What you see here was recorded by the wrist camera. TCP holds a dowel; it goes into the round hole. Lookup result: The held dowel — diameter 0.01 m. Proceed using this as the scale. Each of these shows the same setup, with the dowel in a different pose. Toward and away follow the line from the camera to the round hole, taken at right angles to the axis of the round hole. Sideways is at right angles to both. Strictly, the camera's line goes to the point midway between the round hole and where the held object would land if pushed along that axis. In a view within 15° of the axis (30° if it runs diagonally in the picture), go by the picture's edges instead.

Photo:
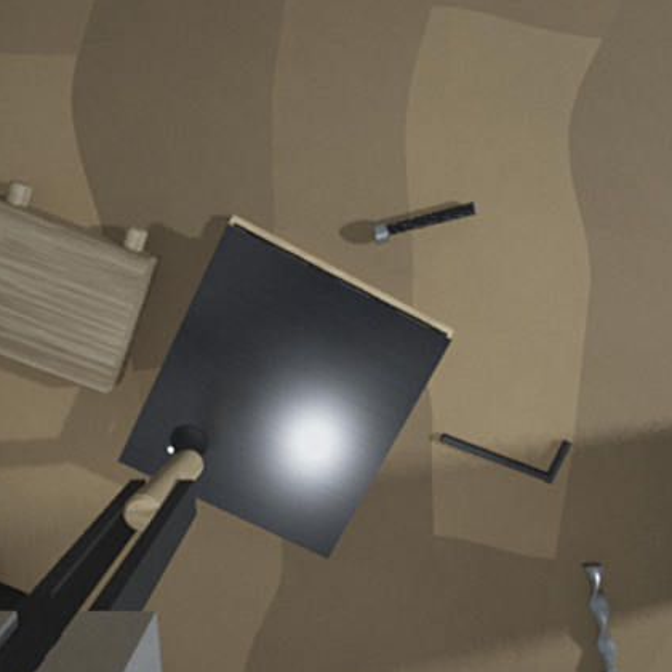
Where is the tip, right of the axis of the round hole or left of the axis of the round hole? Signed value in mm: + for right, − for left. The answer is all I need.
3.5

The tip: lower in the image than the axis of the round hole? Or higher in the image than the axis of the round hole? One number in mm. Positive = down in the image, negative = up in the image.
2.6

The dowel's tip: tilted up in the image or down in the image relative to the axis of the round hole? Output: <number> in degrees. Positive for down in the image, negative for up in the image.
6

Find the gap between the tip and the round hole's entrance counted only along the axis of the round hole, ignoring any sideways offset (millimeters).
11.1 mm

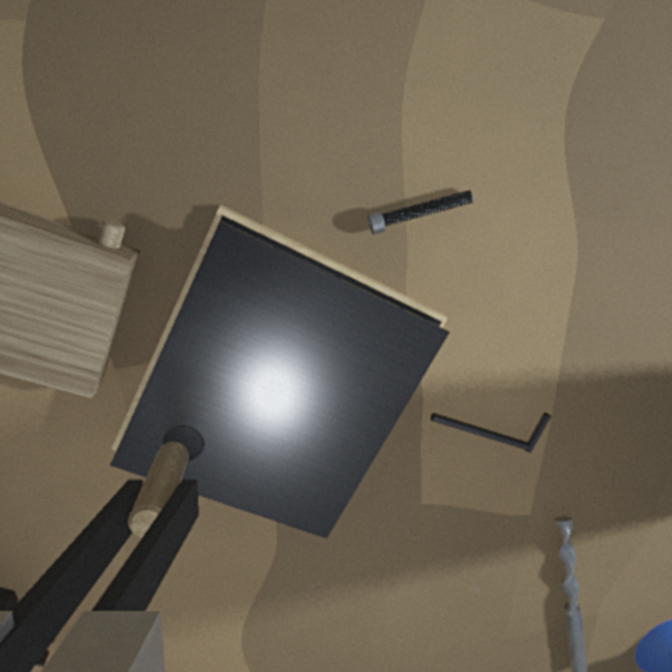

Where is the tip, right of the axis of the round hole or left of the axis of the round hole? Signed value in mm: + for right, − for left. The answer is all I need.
-2.2

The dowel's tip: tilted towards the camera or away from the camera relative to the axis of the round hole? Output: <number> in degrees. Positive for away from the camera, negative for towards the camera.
7

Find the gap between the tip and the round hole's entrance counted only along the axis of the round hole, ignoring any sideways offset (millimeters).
6.8 mm

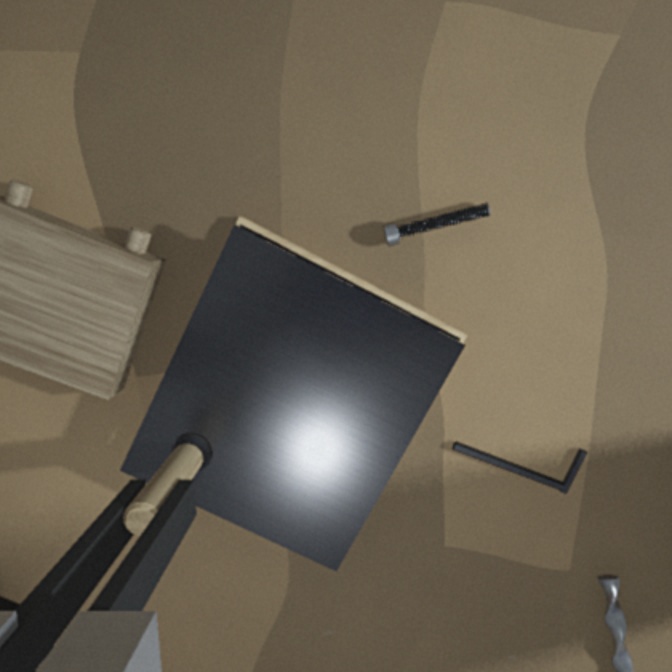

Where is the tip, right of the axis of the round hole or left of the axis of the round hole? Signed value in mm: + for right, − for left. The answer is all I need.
0.0

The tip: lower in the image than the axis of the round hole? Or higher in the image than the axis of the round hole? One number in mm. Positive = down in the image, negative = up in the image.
0.0

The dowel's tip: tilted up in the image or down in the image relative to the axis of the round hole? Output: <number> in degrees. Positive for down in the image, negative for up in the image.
0

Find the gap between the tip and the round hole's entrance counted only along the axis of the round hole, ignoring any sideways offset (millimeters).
4.0 mm

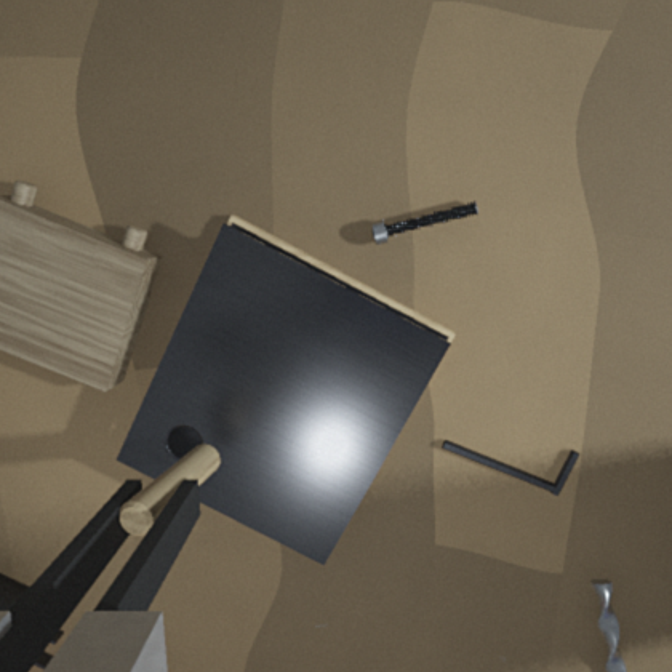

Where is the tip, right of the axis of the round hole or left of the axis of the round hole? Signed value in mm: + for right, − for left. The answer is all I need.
11.6

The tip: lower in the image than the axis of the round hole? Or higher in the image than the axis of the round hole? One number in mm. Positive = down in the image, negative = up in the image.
0.4

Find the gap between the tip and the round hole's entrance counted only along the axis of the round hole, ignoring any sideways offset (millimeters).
10.2 mm

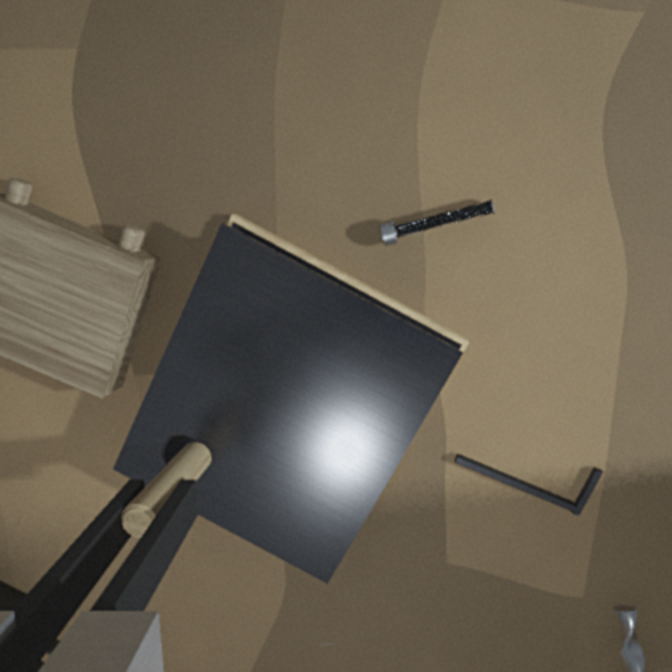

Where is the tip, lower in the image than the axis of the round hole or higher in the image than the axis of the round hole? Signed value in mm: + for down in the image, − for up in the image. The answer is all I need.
3.9

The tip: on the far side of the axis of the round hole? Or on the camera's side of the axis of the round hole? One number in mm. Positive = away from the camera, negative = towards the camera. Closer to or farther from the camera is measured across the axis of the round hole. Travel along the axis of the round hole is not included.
-3.9

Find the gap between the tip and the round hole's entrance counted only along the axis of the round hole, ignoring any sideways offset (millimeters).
0.2 mm

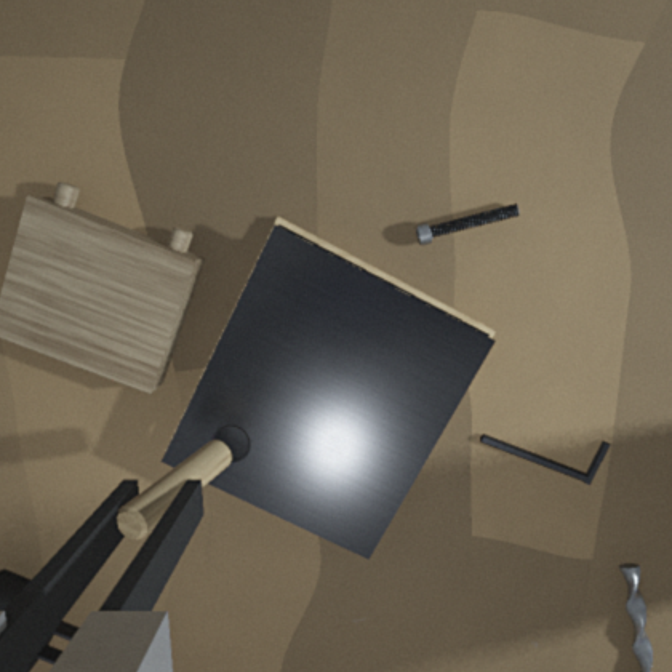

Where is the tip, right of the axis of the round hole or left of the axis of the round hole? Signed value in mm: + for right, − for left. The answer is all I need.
-1.7

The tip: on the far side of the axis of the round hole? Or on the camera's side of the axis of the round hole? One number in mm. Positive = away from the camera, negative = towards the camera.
-1.7

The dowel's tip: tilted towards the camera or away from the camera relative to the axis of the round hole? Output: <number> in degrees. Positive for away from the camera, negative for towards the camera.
-15

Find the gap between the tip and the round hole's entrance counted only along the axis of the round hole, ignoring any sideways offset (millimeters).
13.7 mm

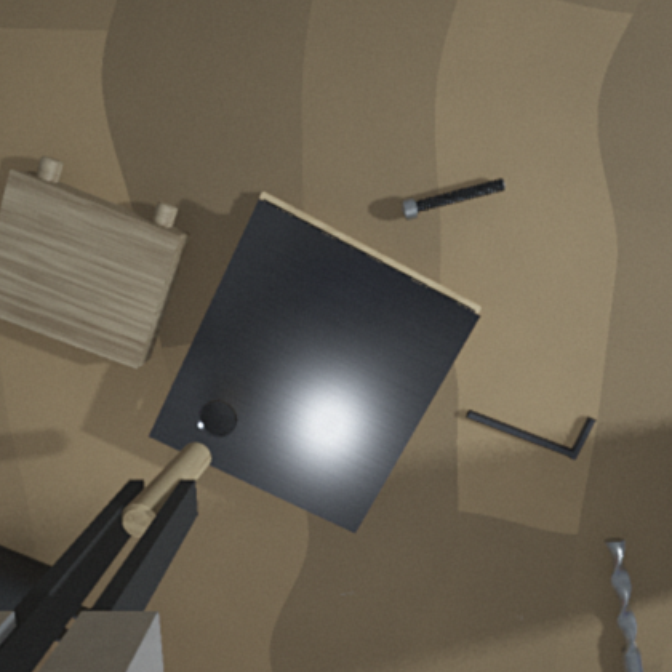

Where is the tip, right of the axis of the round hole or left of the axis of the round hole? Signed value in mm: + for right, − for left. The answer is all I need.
-3.4

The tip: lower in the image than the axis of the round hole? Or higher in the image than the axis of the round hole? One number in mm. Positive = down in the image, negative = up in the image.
7.1

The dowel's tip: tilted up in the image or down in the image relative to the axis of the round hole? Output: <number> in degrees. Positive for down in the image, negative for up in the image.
0

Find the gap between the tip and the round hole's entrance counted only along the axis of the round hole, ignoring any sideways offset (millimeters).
15.3 mm
